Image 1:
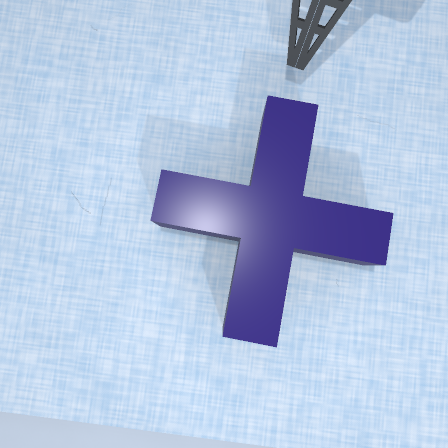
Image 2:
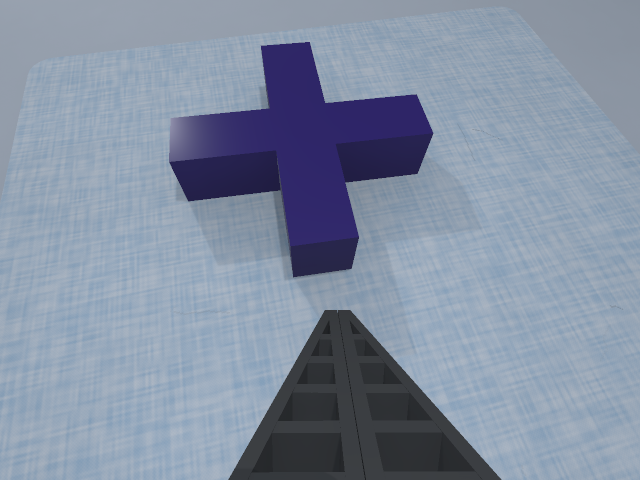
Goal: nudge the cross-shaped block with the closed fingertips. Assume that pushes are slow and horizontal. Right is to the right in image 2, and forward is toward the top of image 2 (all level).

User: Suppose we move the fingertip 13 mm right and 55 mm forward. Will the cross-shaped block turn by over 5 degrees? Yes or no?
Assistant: Yes
